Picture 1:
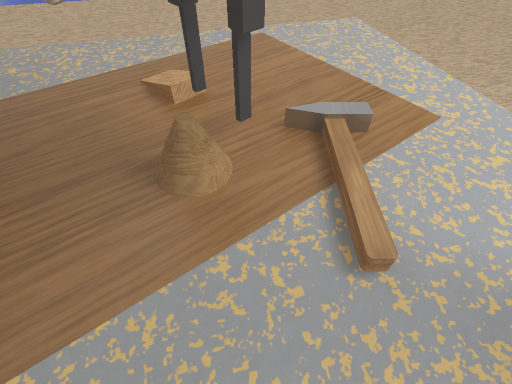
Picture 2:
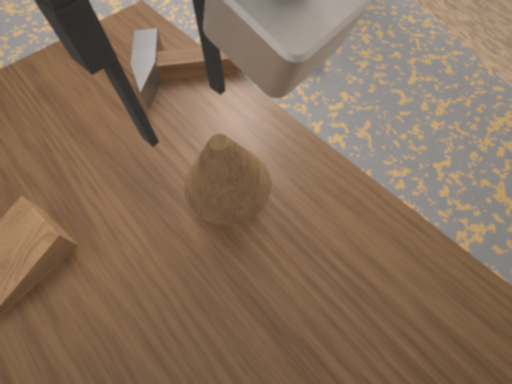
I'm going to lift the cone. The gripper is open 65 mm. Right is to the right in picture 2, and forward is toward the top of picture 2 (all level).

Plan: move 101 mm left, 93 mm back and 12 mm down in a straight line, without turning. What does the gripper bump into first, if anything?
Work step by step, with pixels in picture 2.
Path of the gripper's tip: [186, 114] to [33, 229]
Height above the table: 64 mm to 52 mm
Nothing is in the way.
Answer: Nothing
